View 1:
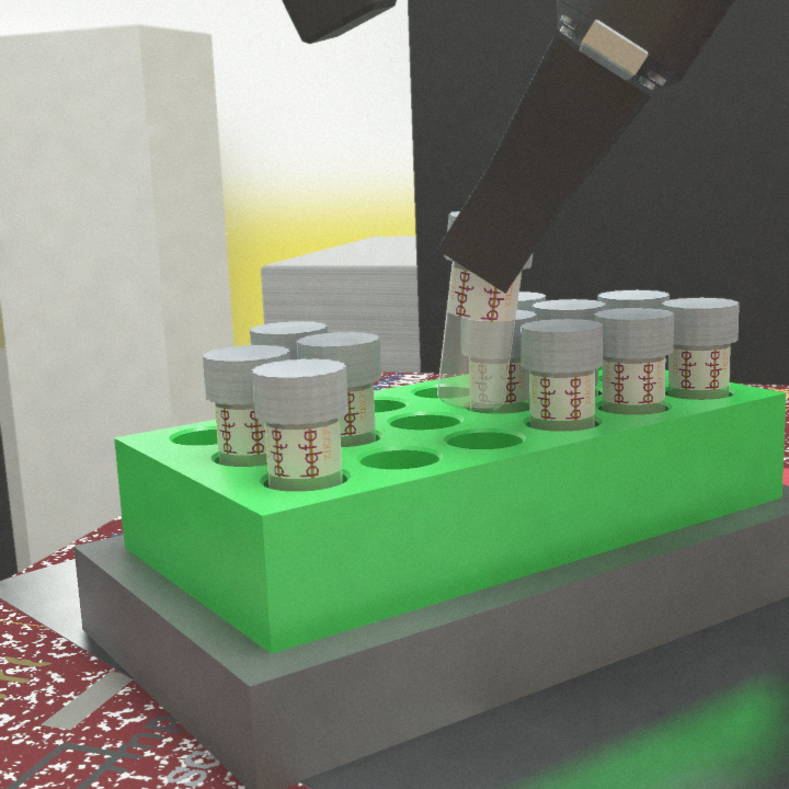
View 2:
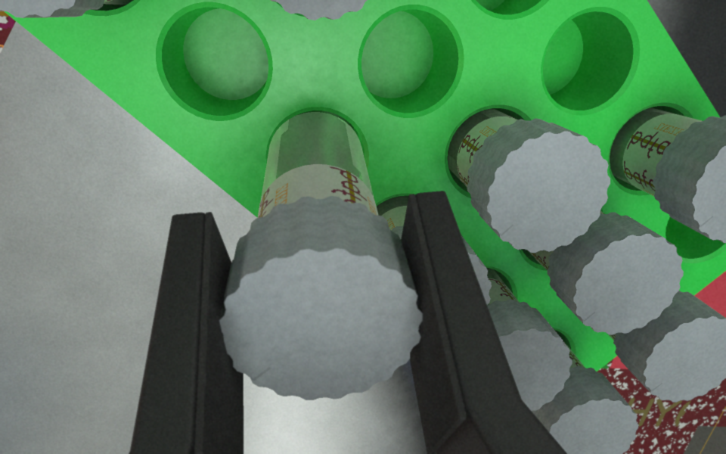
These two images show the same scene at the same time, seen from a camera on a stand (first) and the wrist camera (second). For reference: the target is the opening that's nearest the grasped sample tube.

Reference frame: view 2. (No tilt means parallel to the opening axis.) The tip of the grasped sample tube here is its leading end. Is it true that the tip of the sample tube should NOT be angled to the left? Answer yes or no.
no
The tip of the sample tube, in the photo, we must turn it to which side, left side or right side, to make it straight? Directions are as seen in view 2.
left
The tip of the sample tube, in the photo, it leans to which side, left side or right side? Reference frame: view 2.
right
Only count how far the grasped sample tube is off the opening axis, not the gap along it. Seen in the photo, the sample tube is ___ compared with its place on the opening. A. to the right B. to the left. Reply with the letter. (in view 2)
B
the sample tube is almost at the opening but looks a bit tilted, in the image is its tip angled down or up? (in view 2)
its tip is angled up.
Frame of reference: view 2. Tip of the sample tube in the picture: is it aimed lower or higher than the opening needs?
higher
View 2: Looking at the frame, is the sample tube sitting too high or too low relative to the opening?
Too high
